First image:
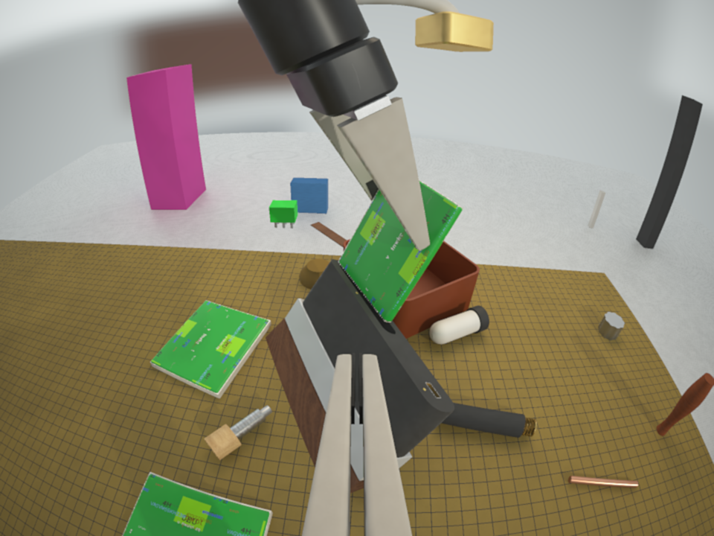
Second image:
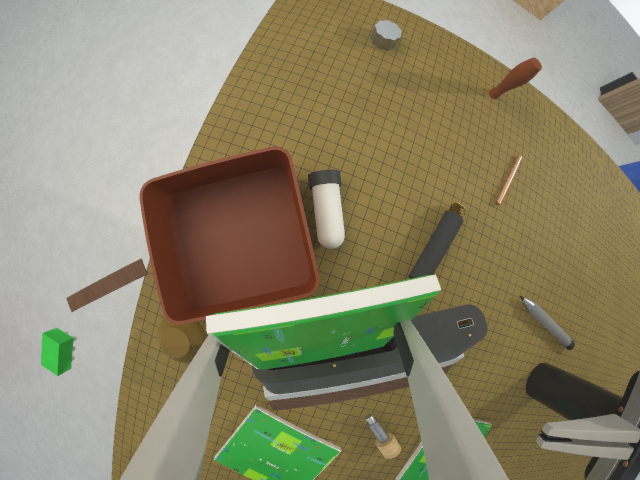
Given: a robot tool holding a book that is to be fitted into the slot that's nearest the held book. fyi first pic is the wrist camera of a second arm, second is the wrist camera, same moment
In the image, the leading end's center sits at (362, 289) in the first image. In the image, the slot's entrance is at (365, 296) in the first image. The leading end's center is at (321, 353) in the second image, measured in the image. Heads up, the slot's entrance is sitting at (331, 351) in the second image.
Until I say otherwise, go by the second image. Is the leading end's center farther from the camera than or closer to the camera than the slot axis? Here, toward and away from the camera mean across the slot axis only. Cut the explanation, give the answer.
Closer
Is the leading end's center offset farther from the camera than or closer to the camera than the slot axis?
Closer
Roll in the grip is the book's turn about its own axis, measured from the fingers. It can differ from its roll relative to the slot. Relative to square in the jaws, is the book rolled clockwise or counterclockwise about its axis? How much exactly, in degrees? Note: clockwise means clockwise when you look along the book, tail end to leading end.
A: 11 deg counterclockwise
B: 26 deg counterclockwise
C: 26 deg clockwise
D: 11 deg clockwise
A
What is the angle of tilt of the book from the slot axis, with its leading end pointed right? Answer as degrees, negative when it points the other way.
-1
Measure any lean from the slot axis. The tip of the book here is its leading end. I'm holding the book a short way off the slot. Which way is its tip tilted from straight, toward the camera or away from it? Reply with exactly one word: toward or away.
away
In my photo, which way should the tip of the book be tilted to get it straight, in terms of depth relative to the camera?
Toward the camera
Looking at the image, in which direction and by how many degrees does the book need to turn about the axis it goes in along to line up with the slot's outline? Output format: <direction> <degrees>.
clockwise 2
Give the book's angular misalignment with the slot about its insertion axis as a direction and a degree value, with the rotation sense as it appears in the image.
anticlockwise 2 deg
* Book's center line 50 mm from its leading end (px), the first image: (393, 238)
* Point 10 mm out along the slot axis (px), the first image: (372, 286)
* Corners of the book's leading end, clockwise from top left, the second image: (257, 359), (381, 336), (383, 345), (259, 369)
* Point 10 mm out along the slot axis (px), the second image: (332, 347)
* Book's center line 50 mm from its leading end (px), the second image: (324, 337)
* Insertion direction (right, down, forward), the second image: [0.00, 0.59, 0.81]
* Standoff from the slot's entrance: 1.4 mm
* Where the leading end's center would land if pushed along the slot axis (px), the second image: (321, 354)
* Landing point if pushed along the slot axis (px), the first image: (361, 291)
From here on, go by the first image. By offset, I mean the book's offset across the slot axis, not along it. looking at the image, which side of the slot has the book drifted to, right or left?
left
